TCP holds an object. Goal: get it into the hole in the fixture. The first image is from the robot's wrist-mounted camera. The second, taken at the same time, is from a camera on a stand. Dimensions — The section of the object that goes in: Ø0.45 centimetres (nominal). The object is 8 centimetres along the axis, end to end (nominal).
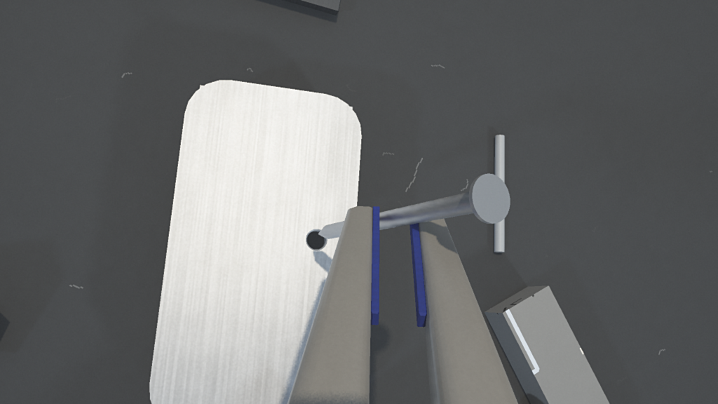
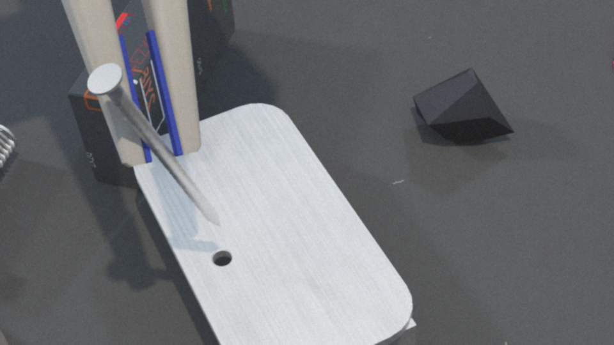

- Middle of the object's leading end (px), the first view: (319, 233)
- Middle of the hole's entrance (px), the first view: (316, 239)
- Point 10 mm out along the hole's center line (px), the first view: (320, 236)
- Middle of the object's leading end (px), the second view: (220, 225)
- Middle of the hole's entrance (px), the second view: (222, 257)
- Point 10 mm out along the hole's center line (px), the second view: (218, 239)
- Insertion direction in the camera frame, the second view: [0.05, 0.67, 0.74]
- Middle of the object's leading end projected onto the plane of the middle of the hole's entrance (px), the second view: (225, 256)
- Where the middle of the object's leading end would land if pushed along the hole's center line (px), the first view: (312, 239)

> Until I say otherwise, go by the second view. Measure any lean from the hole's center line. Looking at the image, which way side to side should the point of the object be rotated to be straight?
Left

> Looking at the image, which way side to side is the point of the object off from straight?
Right

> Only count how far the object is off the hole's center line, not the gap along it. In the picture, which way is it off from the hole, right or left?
right

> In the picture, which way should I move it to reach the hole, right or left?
left

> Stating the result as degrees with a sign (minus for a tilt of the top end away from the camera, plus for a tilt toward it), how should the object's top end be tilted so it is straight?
-4°

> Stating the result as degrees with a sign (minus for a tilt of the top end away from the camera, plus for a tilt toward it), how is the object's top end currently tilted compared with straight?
+4°
